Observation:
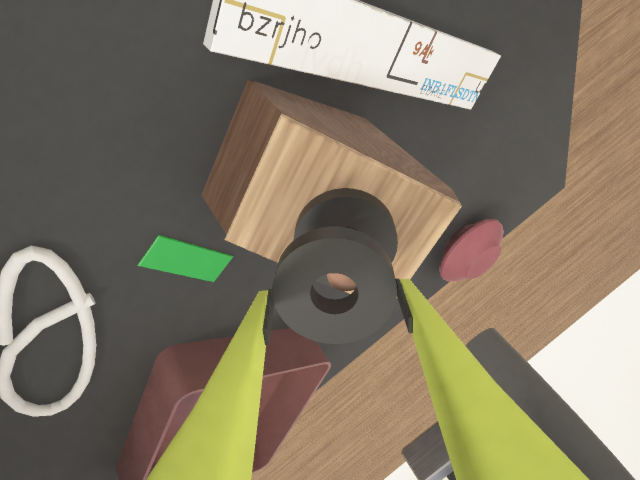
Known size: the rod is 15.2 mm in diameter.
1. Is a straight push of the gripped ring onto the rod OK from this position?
No. Swing the gripped ring's back end 2° away from the viewer, pivoting on its leading end. Shift the gripped ring 4.7 mm to the right. Then guide it straight on.
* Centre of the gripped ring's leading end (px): [334, 279]
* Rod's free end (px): [346, 275]
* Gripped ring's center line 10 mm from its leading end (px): [334, 294]
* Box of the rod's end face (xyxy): [327, 258, 365, 291]
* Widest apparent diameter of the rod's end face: 39 px
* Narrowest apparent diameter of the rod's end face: 33 px
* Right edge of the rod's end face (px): [366, 274]
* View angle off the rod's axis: 33°
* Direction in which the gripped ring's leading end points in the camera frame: [0.04, -0.44, 0.90]
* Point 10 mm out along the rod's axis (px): [347, 289]
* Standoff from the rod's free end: 3.1 mm
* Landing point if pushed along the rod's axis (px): [334, 275]
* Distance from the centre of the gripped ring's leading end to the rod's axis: 4.7 mm
